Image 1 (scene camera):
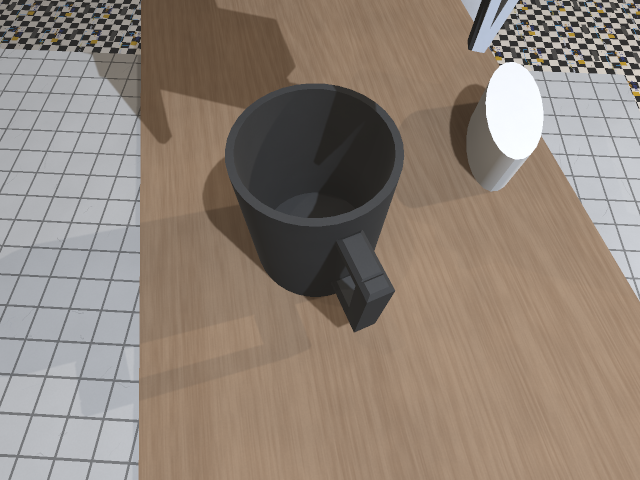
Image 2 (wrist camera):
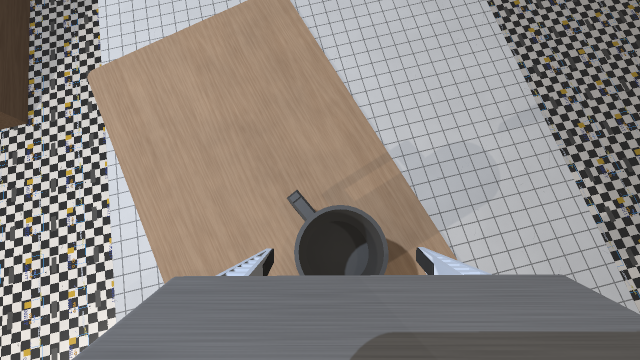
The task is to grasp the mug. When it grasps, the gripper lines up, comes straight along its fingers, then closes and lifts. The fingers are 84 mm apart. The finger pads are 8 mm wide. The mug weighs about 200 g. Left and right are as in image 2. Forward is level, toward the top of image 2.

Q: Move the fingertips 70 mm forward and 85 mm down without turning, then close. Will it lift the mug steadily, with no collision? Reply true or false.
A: false

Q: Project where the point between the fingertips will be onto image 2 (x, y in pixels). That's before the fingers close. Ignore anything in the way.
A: [337, 177]

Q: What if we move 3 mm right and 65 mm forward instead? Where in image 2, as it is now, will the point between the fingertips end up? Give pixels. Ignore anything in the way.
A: [346, 151]

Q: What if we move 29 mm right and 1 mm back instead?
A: [394, 255]

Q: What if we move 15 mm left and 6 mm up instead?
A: [318, 254]

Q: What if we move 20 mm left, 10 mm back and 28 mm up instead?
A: [308, 276]
